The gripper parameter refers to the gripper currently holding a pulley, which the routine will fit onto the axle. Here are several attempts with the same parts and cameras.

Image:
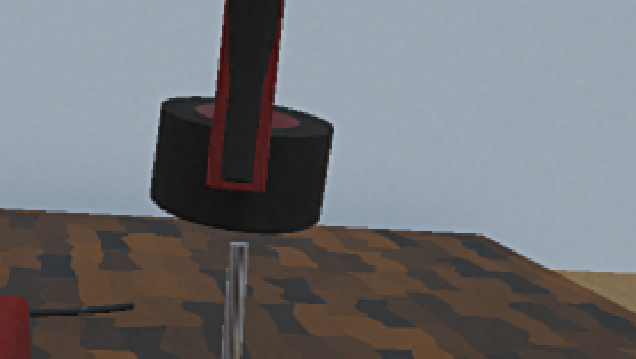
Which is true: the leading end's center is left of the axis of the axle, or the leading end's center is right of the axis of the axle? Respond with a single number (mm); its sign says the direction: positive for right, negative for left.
-1.5

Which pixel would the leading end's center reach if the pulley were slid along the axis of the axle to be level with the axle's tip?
(231, 247)

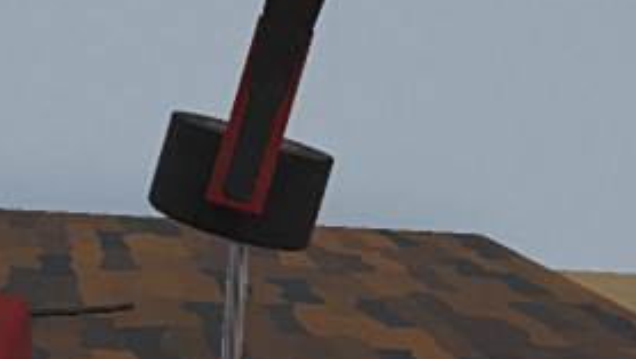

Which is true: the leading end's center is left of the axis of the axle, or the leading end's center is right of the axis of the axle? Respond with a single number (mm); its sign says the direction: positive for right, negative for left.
-2.6

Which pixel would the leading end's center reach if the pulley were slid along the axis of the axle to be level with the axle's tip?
(225, 242)
